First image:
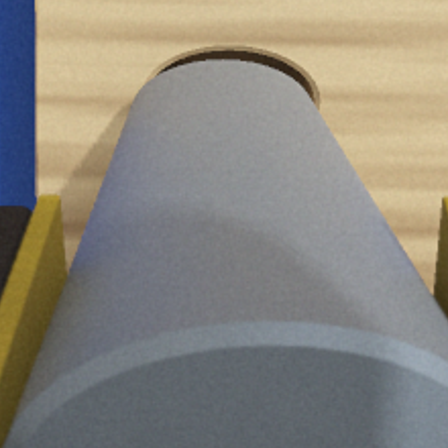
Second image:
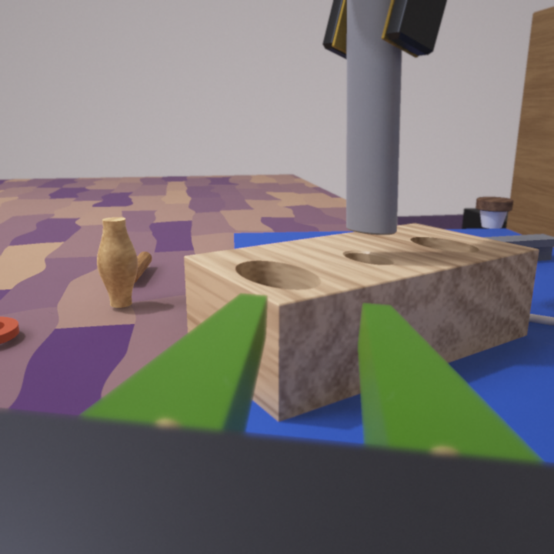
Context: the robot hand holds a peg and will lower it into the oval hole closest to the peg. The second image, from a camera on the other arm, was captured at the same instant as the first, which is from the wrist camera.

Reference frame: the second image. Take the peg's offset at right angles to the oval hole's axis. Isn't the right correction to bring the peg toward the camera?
No

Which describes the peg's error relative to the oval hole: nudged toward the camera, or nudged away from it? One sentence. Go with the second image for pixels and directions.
It's nudged toward the camera.

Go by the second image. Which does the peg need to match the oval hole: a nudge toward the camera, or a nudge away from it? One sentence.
It needs a nudge away from the camera.

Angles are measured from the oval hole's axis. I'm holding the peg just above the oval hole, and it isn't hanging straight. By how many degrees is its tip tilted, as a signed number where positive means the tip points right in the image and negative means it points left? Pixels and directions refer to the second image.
1.9°
